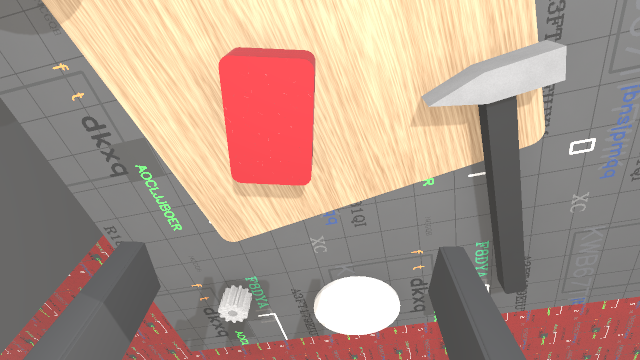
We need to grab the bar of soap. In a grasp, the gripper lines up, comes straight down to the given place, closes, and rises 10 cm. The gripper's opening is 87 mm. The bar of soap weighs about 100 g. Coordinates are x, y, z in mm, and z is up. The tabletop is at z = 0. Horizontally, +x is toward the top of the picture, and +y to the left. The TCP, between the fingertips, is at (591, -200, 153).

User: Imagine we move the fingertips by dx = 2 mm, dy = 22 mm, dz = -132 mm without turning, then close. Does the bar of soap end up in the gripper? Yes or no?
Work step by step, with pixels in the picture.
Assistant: Open fingertips: (209, 110) and (344, 111)
Their height above the table: 21 mm
Way in: clear.
The fingers overlap it by 5 mm from their tips.
Width at the pads: 57 mm
Once gripped, the pads press on it head-on.
Weight: about 100 g
Center of mass: (271, 120), 9 mm horizontally from the middle of where it's gripped
The pads can hold that.
Answer: Yes

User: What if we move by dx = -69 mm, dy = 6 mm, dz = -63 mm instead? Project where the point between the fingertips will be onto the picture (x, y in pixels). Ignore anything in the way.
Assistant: (296, 270)

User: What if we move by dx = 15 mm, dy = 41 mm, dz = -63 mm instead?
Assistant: (212, 137)

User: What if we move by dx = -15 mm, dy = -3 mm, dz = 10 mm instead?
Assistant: (301, 328)
